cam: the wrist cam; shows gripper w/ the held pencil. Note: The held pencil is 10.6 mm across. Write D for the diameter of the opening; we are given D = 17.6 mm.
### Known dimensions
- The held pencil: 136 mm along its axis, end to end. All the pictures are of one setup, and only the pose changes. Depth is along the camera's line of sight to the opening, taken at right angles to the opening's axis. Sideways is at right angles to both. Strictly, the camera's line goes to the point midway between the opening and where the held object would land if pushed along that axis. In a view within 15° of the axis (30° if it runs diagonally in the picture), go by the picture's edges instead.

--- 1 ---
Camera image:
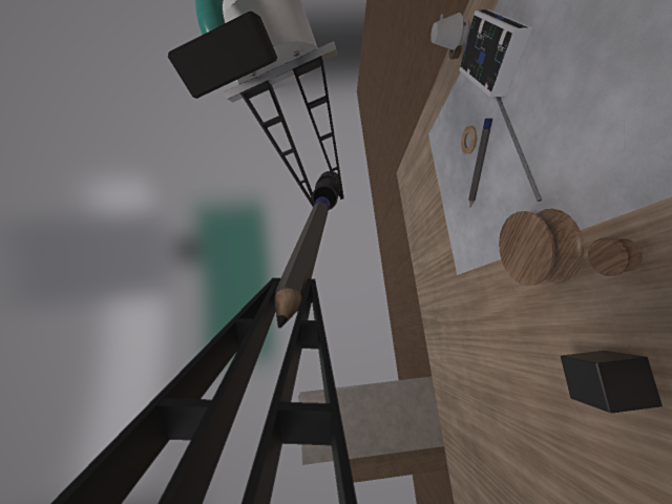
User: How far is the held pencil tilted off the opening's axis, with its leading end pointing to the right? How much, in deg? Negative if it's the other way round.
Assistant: 0

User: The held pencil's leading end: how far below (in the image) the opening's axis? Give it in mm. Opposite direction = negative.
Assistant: 0
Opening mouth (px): (324, 198)

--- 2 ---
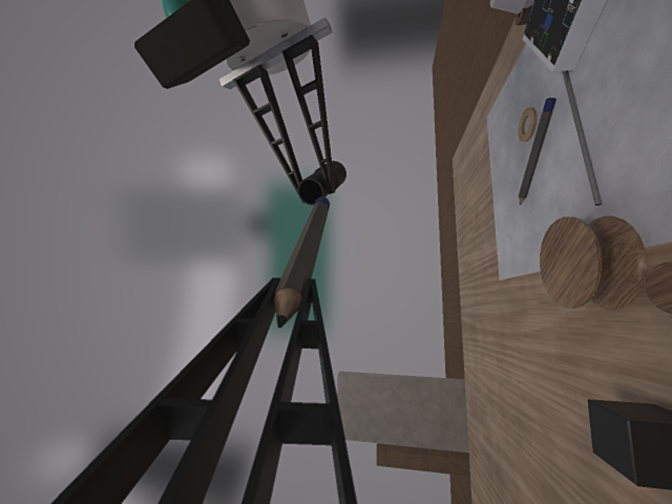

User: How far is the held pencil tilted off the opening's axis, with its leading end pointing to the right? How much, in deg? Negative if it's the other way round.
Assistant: -13

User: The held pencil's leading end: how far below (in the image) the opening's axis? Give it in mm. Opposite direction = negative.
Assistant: 7
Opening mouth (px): (310, 191)

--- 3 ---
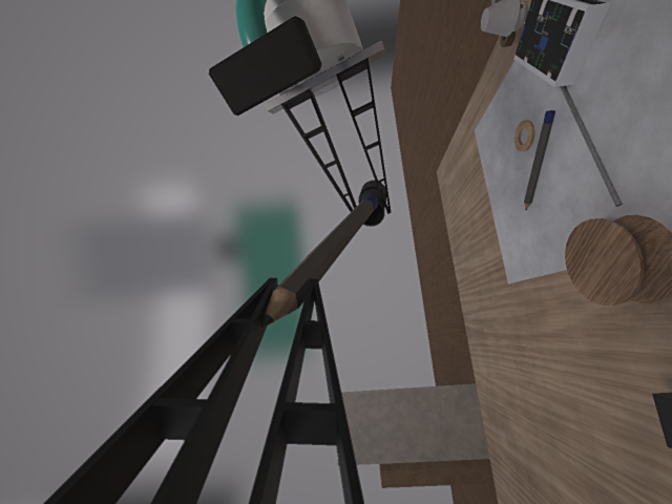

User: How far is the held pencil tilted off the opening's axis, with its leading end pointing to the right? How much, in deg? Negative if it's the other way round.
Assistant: 11

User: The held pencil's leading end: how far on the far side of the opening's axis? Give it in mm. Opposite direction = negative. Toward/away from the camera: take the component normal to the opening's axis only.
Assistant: -8
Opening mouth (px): (370, 213)

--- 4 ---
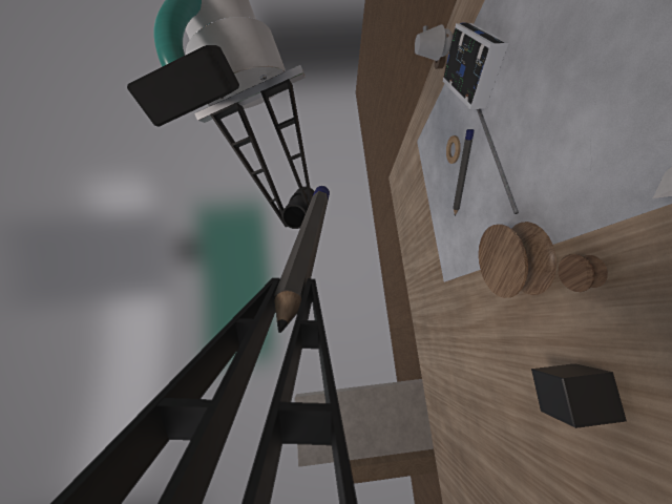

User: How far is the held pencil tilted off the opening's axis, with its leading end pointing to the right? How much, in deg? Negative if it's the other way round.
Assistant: -2

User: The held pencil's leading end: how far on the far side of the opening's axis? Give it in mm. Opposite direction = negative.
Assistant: -32
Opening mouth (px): (294, 216)

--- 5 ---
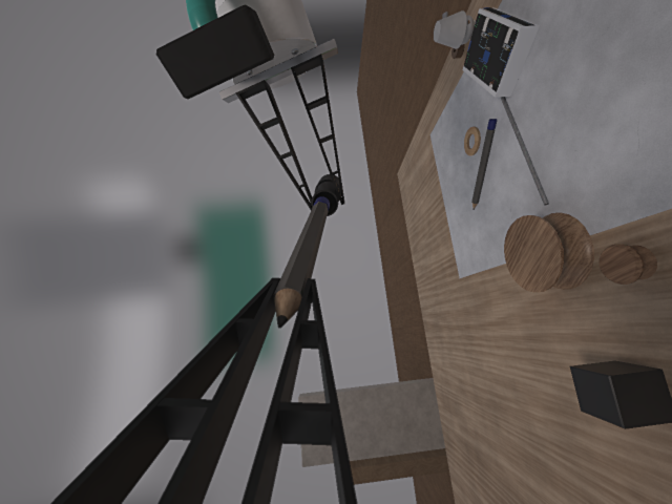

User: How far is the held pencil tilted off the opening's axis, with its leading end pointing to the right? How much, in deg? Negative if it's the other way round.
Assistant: 0

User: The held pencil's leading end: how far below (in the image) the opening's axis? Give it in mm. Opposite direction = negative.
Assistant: -1
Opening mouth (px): (324, 203)

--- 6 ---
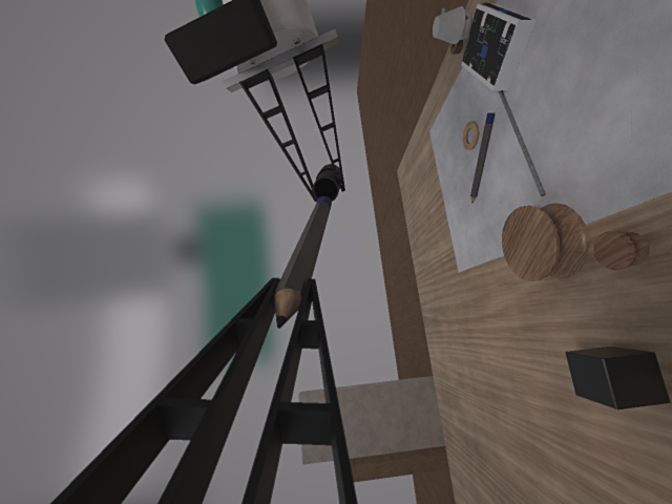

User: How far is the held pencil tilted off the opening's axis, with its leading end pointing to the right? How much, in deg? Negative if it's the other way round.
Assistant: 1

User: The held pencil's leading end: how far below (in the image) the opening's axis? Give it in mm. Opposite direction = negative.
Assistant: 6
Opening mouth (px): (325, 190)

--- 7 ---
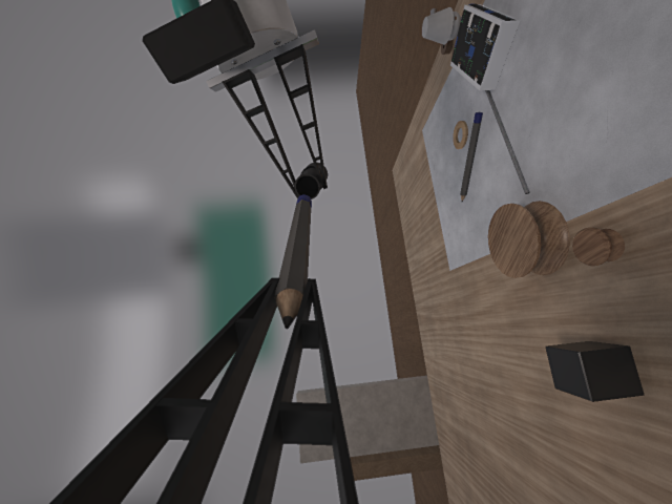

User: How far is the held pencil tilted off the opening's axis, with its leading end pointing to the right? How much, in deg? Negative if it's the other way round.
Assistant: -6

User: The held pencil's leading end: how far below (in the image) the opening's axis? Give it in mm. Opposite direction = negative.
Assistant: 6
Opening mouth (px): (307, 187)
